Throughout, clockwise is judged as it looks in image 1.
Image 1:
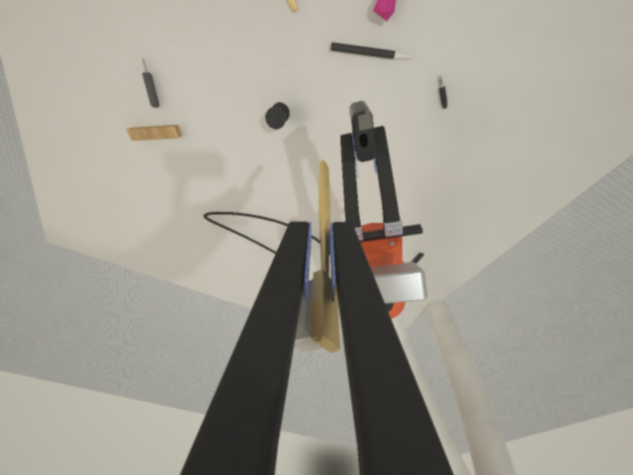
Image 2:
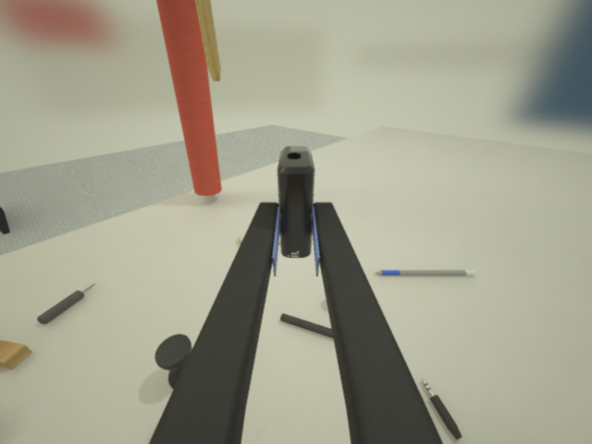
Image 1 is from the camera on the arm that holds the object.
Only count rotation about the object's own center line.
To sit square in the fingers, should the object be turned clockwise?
Yes
